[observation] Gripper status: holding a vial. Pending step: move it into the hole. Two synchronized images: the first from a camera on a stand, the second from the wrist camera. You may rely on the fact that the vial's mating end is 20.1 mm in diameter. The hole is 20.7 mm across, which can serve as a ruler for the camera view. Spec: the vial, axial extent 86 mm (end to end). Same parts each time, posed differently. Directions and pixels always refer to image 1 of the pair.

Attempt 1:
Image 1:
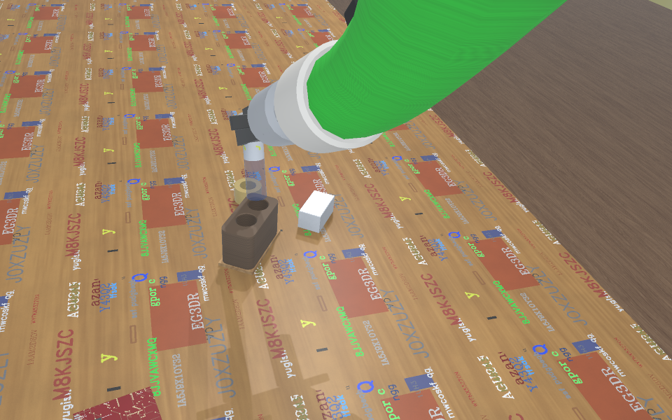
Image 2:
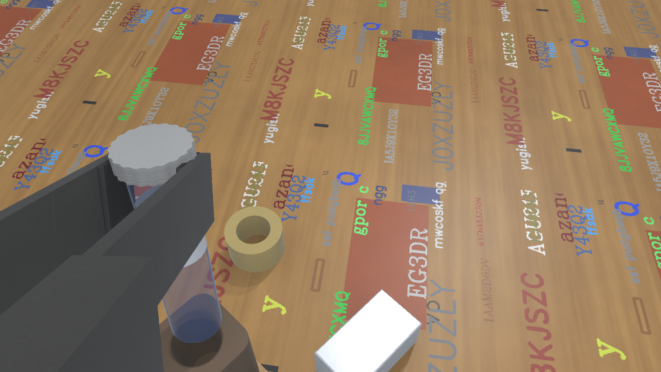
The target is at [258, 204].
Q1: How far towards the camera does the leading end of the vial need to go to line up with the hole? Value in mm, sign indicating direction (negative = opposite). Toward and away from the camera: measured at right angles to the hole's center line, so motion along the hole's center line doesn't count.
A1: +5.4

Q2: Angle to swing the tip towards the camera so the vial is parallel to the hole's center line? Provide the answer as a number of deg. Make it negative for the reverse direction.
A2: -12

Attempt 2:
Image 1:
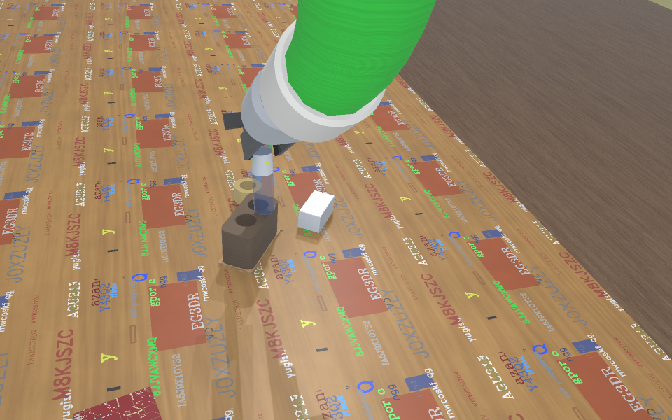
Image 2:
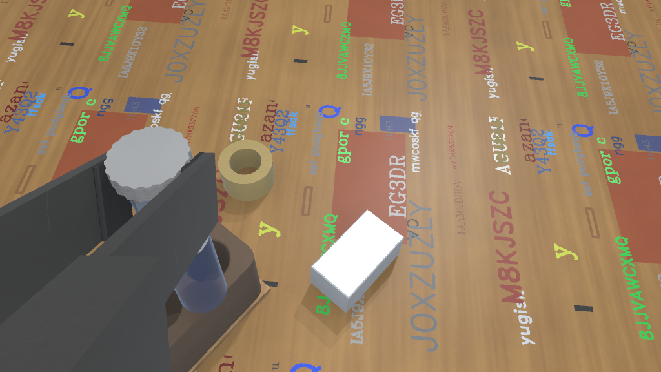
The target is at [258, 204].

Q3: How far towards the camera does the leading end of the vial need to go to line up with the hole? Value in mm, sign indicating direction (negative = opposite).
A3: -15.7

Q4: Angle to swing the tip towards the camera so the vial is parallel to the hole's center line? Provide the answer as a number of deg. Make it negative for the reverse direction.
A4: -6

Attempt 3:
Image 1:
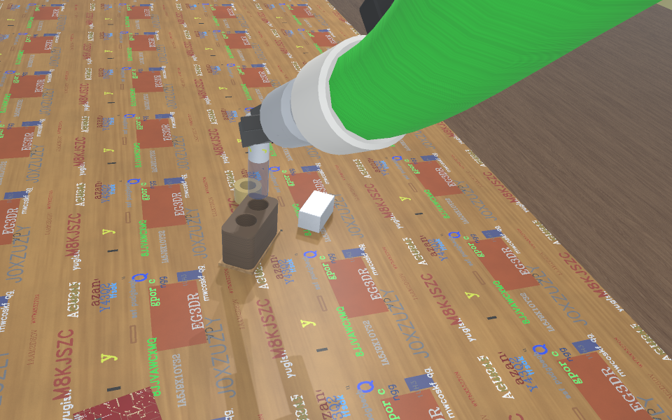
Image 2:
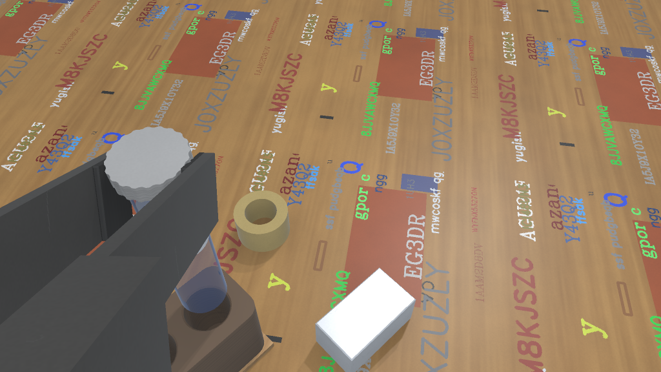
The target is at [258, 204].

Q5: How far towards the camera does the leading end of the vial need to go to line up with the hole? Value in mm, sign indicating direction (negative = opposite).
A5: +2.0

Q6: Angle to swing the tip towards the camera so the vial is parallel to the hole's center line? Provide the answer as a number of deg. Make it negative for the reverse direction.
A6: 0

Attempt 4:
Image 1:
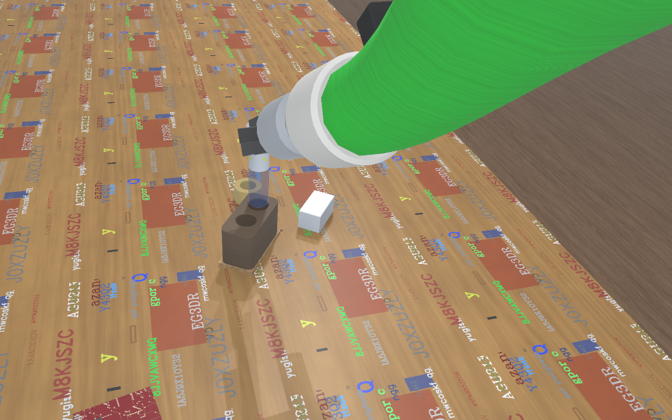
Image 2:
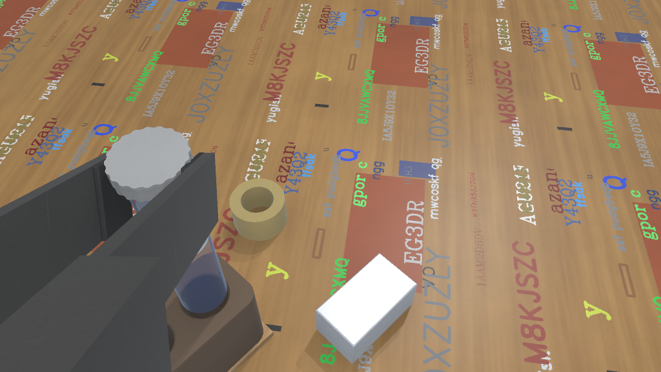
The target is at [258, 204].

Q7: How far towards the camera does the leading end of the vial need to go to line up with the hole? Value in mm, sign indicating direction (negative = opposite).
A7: +0.2

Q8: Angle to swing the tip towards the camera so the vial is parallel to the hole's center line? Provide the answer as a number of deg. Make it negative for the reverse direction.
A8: 0

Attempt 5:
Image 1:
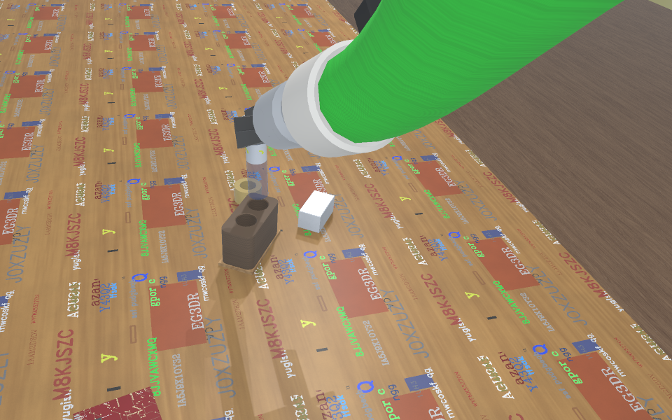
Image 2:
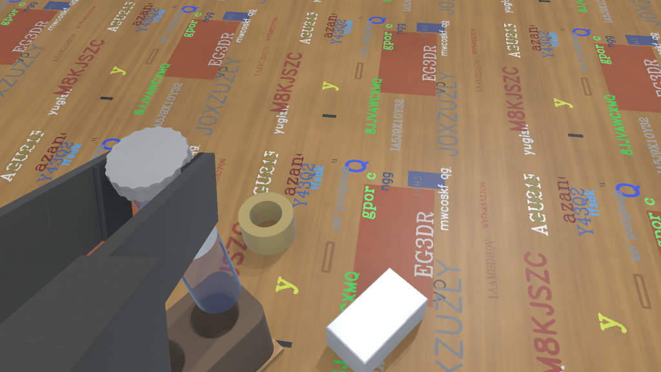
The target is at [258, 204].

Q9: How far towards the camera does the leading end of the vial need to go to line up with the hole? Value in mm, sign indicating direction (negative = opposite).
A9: +7.1

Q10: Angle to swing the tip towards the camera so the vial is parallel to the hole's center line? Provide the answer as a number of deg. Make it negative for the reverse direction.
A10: +1
